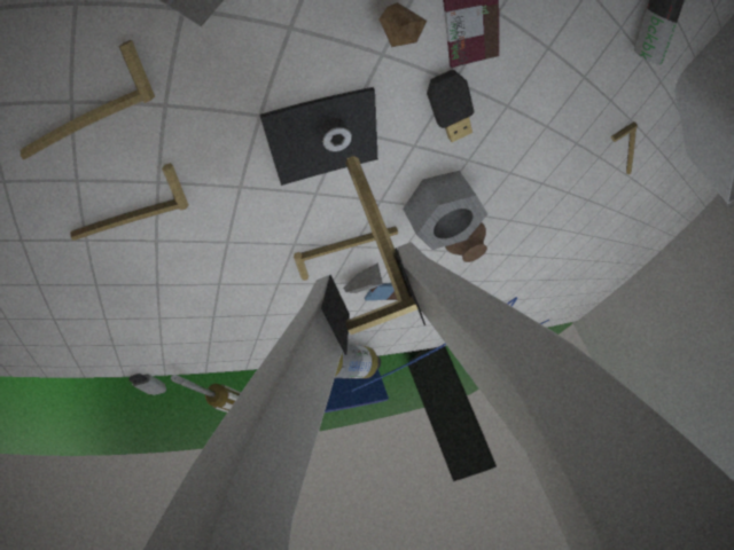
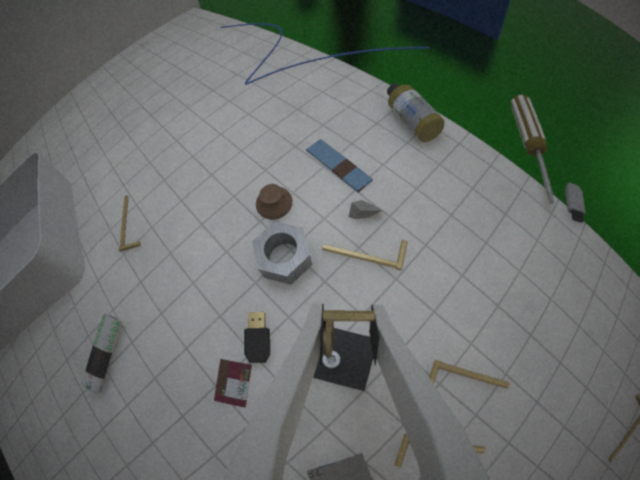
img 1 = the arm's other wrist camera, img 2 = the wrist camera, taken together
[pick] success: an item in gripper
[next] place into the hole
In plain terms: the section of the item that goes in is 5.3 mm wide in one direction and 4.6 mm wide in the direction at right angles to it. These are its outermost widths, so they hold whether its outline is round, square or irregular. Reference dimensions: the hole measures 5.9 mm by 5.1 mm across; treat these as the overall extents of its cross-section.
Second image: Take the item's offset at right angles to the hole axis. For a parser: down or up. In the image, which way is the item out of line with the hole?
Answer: up
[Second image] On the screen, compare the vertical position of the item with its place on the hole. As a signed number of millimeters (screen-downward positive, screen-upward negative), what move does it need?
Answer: +2 mm
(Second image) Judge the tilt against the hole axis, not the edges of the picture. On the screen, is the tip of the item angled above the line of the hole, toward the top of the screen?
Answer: No
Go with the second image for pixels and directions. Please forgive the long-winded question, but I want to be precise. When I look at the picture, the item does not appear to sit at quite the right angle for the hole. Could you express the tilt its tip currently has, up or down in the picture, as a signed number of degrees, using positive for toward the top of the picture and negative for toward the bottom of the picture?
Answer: -12.9°
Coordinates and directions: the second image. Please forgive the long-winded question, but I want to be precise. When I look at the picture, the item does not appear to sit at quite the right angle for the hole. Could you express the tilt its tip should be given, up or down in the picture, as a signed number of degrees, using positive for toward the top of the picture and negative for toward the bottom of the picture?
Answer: +12.9°
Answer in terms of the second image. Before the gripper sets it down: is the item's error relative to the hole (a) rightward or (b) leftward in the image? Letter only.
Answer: b
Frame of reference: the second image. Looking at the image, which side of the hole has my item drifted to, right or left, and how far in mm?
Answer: Left, 1 mm
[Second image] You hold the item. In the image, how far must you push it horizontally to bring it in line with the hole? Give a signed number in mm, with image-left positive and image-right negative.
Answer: -1 mm
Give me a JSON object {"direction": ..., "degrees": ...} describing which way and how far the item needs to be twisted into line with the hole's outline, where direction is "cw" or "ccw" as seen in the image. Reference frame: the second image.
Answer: {"direction": "cw", "degrees": 14.4}
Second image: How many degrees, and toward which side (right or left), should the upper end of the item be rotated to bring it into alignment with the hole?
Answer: 3.2° to the left
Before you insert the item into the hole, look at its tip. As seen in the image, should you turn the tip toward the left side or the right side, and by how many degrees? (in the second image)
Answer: The right side, 3.2 degrees
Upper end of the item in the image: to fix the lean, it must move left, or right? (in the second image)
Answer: left
